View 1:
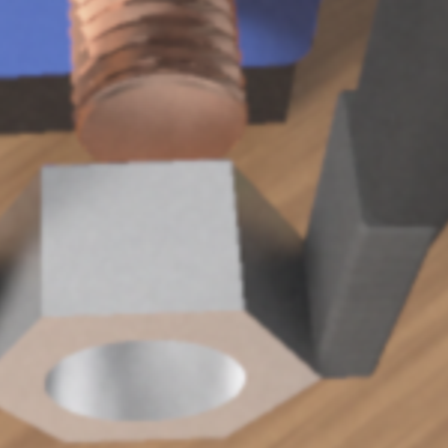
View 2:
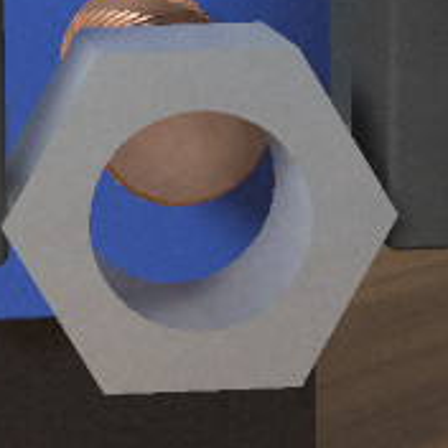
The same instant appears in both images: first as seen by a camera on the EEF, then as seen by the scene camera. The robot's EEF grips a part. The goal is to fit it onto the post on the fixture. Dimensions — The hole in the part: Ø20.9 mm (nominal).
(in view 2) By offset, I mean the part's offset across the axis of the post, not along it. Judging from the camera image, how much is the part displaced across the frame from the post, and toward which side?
3.1 mm toward the left
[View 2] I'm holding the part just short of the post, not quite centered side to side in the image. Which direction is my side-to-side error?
Leftward.
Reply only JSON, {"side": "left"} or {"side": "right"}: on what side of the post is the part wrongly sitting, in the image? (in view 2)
{"side": "left"}
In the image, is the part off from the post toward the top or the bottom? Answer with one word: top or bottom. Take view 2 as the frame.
bottom
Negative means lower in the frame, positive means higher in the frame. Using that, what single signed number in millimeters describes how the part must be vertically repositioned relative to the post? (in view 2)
+3.5 mm
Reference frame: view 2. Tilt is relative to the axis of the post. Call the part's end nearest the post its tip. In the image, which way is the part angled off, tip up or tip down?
Tip down
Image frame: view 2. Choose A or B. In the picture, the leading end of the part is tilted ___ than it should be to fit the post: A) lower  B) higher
A
